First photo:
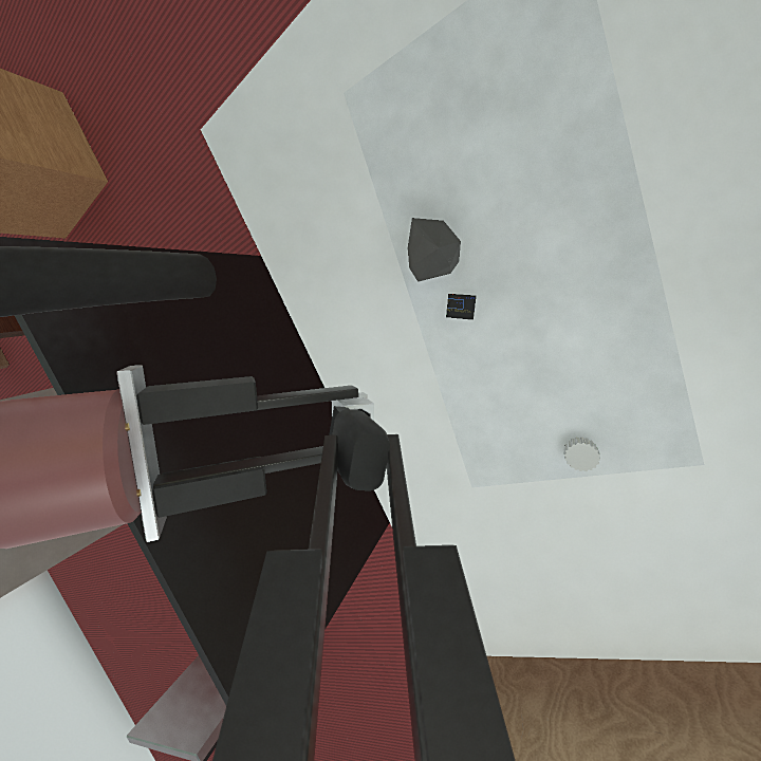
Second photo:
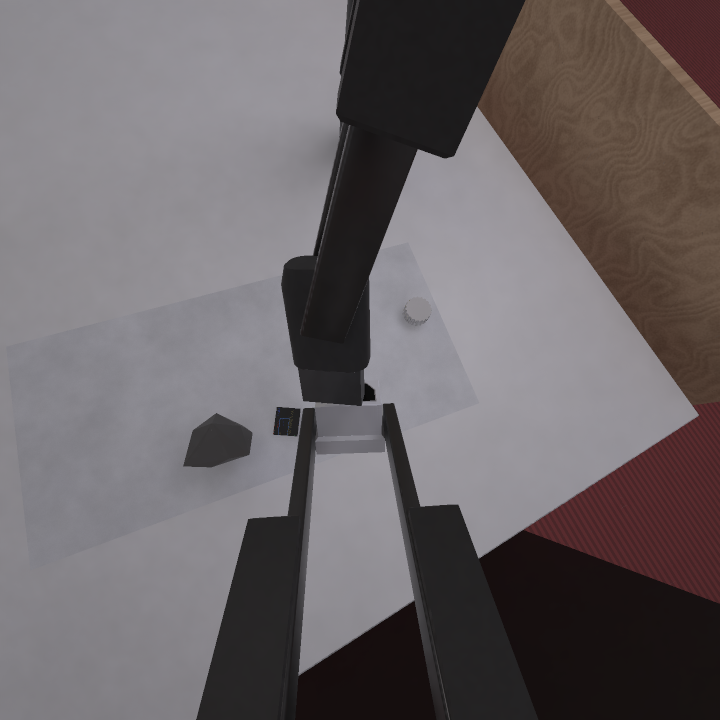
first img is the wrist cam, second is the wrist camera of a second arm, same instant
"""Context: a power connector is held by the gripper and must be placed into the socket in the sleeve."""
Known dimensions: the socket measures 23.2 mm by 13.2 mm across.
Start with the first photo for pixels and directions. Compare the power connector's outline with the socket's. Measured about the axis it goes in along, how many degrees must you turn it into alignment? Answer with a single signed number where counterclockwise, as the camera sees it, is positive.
+11 degrees
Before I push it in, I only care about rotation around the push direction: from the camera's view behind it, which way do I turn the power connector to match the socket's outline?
Counterclockwise
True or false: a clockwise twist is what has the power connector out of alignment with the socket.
True
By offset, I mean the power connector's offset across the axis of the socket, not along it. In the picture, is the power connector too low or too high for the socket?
It's too high in the picture.
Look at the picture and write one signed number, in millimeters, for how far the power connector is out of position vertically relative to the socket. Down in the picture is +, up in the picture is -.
-4.5 mm
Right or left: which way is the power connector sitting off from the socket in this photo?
left
